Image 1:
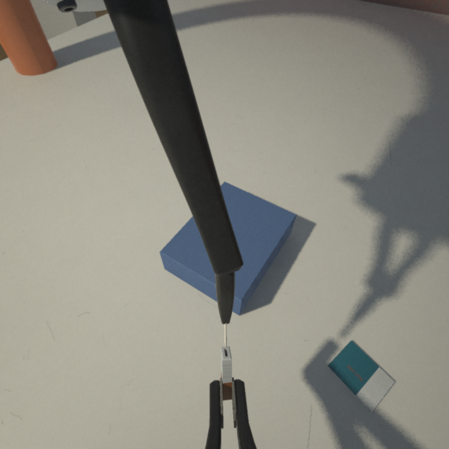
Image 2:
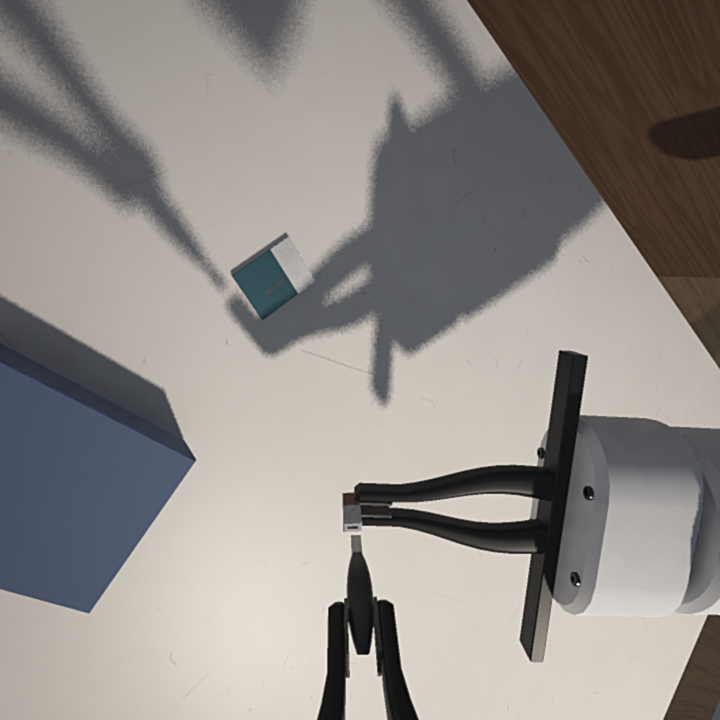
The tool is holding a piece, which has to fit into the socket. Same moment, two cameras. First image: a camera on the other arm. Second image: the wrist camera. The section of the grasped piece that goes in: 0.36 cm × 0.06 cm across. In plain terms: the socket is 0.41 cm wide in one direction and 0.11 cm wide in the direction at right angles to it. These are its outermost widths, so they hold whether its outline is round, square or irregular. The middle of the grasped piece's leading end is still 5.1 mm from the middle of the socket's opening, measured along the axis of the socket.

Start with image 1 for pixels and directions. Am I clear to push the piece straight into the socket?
Not yet. Move the piece 1.0 mm away from the camera. Then slide it straight in.
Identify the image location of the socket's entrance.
[226, 352]
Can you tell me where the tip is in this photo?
[225, 345]
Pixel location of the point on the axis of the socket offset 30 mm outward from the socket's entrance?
[225, 291]
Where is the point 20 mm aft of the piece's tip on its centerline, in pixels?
[225, 304]
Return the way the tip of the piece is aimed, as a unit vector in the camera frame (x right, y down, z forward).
[0.01, 0.91, 0.41]
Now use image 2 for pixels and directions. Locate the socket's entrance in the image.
[352, 527]
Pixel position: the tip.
[355, 535]
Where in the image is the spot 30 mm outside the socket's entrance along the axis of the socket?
[355, 580]
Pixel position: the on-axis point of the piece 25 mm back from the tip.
[358, 581]
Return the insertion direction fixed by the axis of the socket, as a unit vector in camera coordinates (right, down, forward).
[-0.05, -0.17, 0.98]
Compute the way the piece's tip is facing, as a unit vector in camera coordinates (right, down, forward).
[-0.04, -0.17, 0.98]
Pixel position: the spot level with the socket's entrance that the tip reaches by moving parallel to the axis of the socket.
[355, 528]
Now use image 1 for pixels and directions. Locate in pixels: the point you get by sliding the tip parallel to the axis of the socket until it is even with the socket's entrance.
[225, 354]
